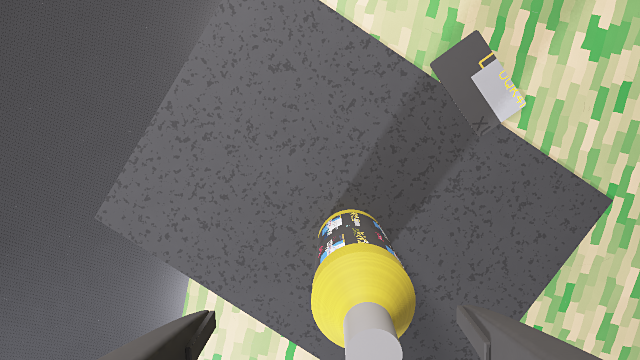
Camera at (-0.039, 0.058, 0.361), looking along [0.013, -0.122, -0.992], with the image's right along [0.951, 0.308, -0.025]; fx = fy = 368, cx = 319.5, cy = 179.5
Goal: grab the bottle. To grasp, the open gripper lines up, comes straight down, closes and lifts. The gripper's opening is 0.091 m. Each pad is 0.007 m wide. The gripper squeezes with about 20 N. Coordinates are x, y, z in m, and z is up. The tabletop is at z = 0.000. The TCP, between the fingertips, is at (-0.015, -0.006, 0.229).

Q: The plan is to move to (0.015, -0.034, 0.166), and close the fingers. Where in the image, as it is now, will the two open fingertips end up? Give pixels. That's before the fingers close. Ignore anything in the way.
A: (288, 325) and (451, 321)

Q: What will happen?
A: It's held firmly, and lifts cleanly.

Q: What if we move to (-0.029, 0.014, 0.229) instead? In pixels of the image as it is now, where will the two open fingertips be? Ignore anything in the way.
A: (195, 258) and (440, 252)

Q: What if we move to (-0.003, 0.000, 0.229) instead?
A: (252, 314) and (494, 309)
